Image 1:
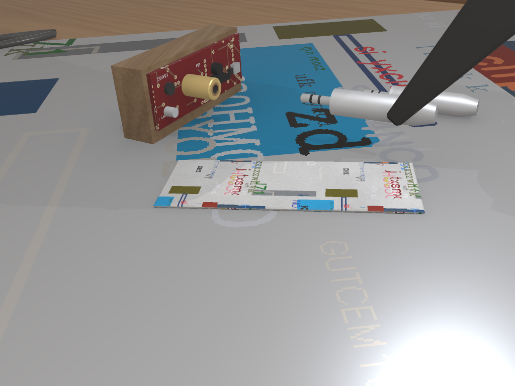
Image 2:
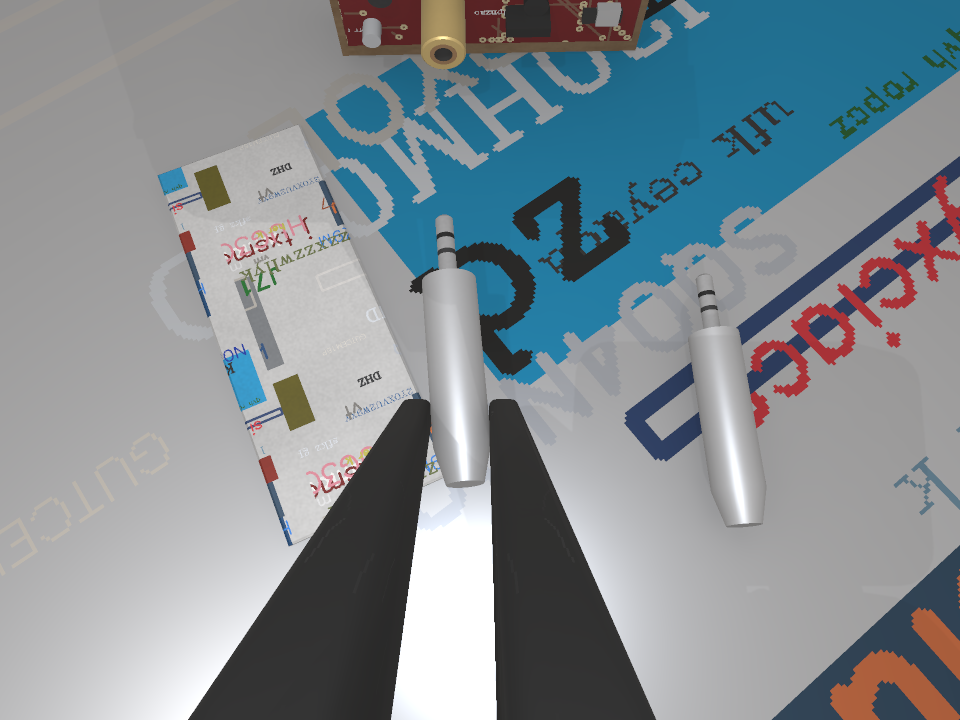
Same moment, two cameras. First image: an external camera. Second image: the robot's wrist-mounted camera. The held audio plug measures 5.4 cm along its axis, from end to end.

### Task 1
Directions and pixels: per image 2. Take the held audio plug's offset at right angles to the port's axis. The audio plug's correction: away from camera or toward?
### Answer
Away from the camera.
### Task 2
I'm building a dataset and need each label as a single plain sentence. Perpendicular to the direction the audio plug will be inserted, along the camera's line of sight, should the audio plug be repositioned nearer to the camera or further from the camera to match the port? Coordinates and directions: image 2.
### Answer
It should be repositioned further from the camera.
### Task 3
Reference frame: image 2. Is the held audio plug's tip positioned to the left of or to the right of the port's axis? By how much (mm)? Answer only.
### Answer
left, 0.2 mm
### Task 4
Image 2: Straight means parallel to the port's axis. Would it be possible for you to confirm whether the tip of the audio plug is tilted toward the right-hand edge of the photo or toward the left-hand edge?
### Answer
It is tilted toward the left-hand edge.
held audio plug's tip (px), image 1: (301, 97)
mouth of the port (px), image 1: (215, 89)
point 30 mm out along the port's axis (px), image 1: (274, 98)
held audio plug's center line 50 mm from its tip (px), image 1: (425, 113)
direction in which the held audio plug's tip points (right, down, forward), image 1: [-0.89, -0.19, 0.41]
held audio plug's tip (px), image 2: (443, 217)
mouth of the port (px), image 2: (443, 54)
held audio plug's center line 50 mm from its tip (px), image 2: (463, 463)
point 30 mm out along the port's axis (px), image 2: (444, 169)
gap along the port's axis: 42.8 mm
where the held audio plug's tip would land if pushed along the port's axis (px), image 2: (442, 47)
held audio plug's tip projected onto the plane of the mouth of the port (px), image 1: (214, 84)
